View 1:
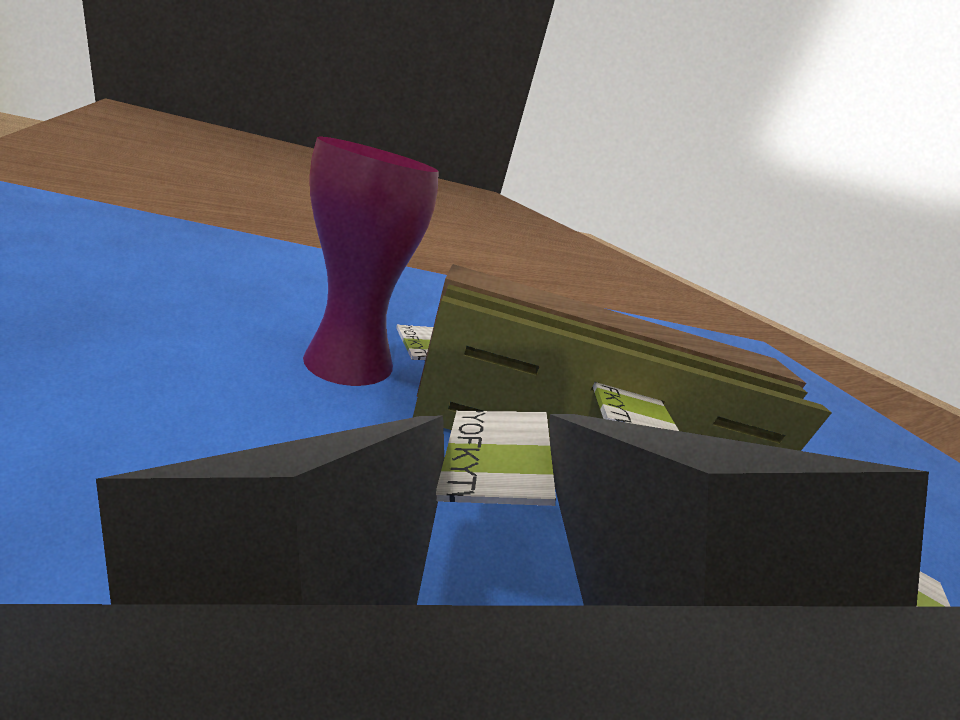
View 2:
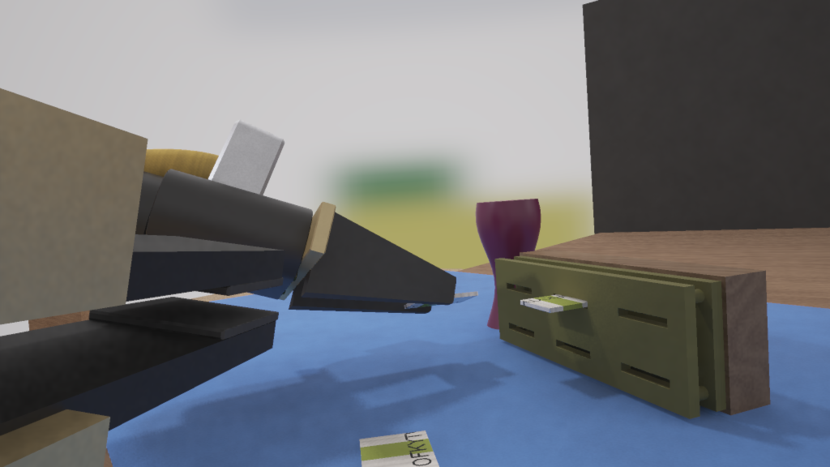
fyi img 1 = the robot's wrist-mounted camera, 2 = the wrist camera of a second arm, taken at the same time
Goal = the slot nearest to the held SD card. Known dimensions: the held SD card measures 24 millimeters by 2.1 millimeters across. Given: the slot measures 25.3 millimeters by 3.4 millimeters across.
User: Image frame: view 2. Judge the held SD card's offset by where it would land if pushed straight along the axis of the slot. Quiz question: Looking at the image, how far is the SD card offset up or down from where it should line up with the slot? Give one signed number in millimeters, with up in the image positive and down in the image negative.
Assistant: -1 mm

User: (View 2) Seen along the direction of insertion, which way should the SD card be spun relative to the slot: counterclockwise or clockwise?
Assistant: It should be spun clockwise.

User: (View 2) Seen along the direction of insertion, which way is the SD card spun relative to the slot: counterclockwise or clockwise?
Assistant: It's spun counterclockwise.

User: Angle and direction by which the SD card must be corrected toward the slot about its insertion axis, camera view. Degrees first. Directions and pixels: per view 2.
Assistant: 18° clockwise

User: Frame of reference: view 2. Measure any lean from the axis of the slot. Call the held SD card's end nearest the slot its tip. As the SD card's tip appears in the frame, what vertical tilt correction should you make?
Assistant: Tip tilted up

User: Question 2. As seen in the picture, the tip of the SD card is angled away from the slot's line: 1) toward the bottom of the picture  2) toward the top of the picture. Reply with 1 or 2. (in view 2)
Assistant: 1

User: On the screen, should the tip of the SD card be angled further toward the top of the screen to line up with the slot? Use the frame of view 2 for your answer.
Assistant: Yes
